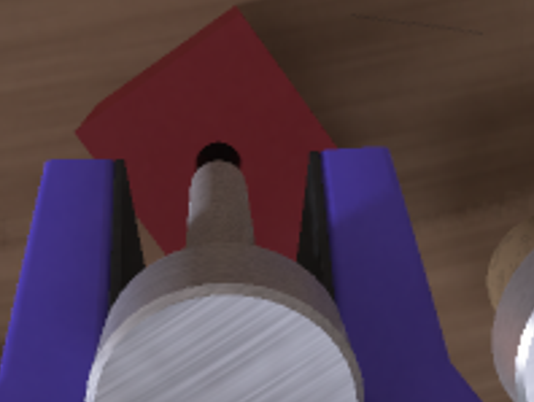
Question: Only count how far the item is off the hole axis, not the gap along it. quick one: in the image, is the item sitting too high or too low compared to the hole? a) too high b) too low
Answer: a
